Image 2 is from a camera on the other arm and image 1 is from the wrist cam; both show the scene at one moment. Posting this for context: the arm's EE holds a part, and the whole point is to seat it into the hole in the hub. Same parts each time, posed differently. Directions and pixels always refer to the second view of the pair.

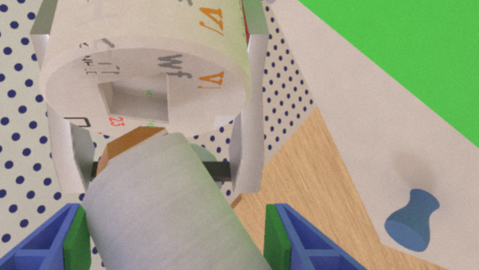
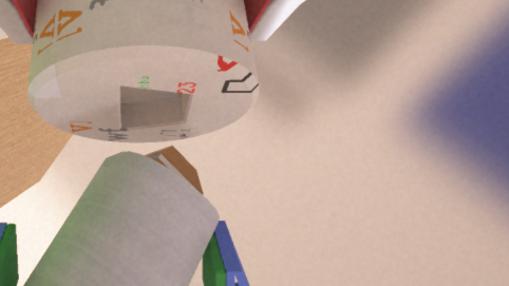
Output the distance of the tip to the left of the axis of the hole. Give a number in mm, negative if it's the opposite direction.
-4
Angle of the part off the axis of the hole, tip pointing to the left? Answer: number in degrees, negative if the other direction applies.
-32
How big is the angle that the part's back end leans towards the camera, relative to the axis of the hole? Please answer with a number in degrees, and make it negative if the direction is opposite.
+6
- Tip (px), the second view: (173, 160)

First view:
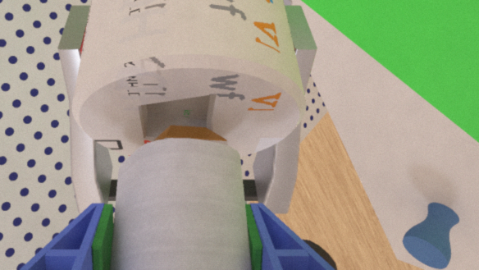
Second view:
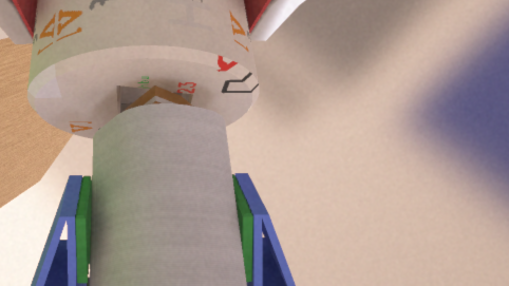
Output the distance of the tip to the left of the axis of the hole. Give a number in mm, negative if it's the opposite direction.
-1
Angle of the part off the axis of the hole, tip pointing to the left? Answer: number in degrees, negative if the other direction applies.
0
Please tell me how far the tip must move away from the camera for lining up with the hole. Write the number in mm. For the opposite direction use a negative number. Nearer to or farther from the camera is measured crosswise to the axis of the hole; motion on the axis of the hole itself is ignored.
+7
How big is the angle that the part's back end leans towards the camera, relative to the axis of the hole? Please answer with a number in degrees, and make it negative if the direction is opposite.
0
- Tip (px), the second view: (155, 100)

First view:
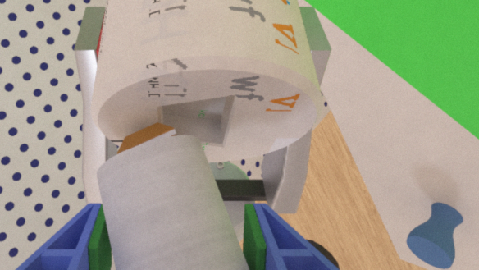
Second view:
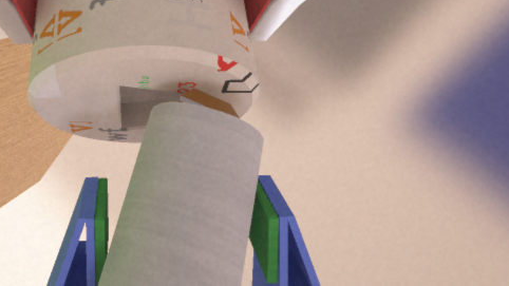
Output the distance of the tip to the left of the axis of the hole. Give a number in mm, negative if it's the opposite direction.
-15
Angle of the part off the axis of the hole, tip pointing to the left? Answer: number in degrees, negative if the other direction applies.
-18
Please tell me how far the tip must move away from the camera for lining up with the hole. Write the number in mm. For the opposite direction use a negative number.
+4
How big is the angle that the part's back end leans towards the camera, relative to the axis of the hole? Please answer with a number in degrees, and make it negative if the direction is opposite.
+3
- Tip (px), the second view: (209, 107)

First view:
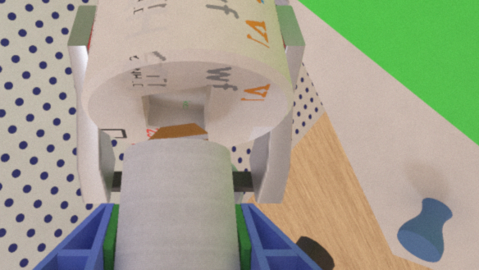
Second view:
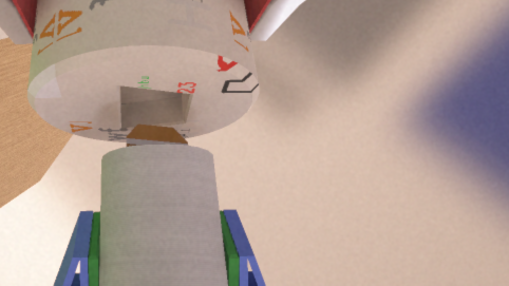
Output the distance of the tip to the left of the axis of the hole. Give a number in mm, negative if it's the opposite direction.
0
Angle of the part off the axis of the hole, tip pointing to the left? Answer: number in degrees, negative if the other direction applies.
0
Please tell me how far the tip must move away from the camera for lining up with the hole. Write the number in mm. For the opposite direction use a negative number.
0
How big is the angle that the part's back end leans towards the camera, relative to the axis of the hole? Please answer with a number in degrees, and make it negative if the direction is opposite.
0
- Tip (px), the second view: (154, 134)
